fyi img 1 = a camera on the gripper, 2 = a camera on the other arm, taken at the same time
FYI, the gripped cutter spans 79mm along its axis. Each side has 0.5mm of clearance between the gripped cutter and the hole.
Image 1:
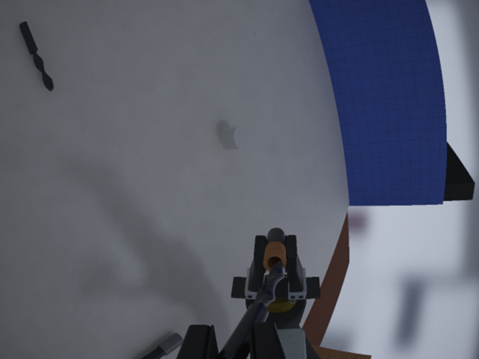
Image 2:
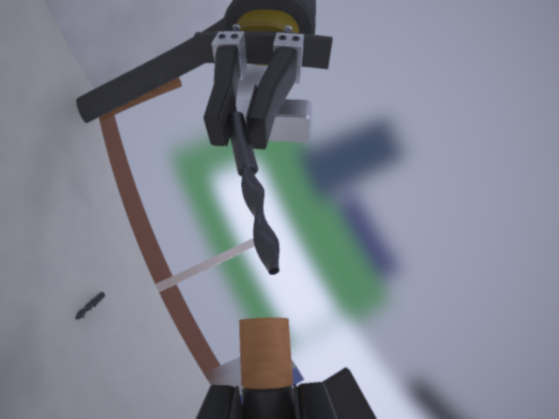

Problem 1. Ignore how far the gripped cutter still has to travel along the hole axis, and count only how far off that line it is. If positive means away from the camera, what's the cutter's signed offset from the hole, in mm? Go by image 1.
-5.8 mm
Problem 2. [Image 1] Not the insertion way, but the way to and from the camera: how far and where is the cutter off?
5.8 mm too close to the camera
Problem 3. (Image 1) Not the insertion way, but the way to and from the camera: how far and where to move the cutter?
5.8 mm farther from the camera
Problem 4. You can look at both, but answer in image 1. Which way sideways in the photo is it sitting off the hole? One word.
right
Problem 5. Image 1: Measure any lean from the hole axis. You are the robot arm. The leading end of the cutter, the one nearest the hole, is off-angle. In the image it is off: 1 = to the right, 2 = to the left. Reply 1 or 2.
1
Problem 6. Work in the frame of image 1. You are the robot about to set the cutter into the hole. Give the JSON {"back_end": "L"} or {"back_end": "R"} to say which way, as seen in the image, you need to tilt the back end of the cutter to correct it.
{"back_end": "R"}
